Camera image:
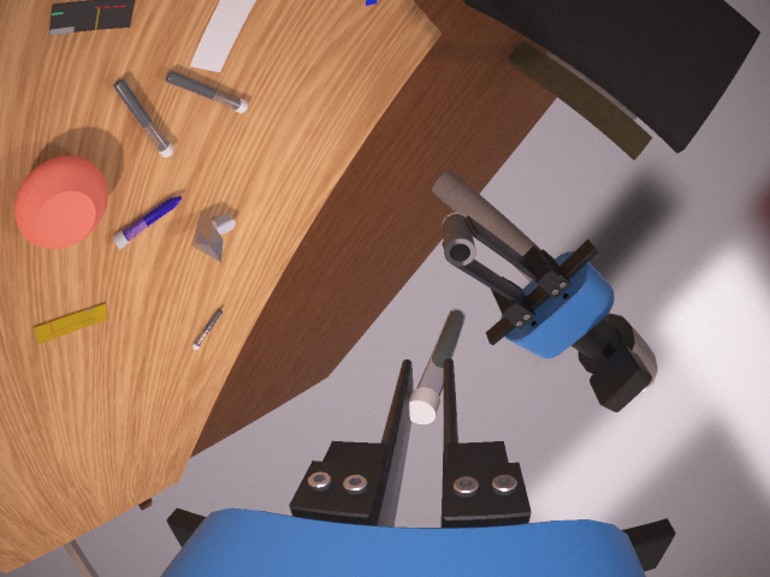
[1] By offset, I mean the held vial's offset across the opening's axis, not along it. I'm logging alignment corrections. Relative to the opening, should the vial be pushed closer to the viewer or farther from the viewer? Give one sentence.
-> It should be pushed closer to the viewer.
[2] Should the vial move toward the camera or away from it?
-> toward
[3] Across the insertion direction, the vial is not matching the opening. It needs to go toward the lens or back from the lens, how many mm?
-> Toward the lens, 24.9 mm.
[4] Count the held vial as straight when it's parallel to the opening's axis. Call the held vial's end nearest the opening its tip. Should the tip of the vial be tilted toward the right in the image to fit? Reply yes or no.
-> no
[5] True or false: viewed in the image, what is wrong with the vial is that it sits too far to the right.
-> False
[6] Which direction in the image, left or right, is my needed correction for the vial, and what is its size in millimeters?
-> Right, 5.8 mm
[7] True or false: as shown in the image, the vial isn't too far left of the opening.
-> False
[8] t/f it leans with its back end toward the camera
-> true
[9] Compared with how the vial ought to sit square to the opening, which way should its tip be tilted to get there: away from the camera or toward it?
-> Toward it
